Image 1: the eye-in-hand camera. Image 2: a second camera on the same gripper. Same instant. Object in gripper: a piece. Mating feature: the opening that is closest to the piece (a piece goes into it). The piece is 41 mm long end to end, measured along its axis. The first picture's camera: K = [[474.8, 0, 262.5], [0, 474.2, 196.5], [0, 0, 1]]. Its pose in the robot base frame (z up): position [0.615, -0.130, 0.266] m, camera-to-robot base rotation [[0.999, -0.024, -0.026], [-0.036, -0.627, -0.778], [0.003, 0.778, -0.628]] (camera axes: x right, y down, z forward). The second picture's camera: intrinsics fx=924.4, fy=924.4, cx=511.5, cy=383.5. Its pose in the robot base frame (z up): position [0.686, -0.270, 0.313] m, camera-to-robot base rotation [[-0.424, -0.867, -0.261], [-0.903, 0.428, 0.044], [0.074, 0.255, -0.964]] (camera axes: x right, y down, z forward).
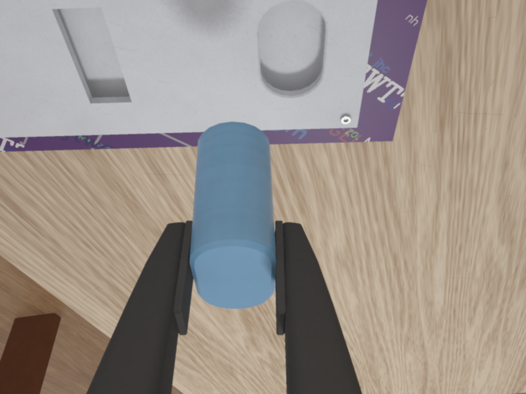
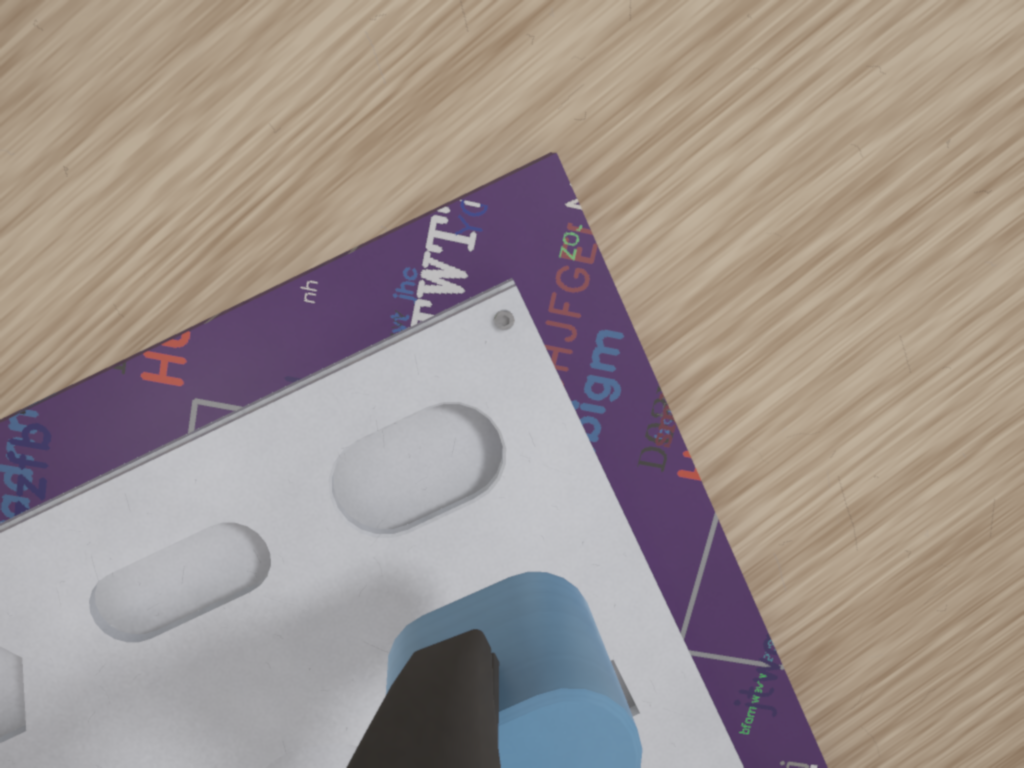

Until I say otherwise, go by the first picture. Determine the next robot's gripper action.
Swing the piece's tail end 2 degrees toward the camera, pivoting on its leading end. Twist it 2 degrees counterclockwise, as seen from its tail end. Shift the piece 19.6 mm right and 6.4 mm toward the camera. Then push it straight in.
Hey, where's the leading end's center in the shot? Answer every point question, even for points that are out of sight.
(235, 162)
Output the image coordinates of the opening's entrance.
(291, 53)
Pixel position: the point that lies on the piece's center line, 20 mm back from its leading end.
(234, 215)
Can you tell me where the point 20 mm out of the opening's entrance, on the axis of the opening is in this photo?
(294, 87)
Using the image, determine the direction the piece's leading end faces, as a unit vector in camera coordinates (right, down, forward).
[-0.03, -0.80, 0.60]
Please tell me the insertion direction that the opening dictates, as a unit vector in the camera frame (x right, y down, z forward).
[0.00, -0.78, 0.63]
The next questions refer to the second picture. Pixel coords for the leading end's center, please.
(490, 643)
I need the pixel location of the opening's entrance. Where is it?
(417, 471)
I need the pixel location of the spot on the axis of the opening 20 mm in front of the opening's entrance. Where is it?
(415, 504)
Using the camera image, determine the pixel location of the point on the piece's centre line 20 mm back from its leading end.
(499, 704)
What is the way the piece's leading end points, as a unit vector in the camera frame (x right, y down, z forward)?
[-0.10, -0.21, 0.97]
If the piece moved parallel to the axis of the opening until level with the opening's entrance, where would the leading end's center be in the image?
(479, 532)
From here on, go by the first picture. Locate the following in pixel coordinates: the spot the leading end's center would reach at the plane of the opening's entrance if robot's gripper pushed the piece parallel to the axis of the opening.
(239, 68)
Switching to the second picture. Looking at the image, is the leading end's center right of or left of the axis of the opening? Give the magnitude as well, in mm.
13.7 mm right
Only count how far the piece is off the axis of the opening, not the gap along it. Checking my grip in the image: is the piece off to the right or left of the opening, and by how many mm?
Right, 13.7 mm
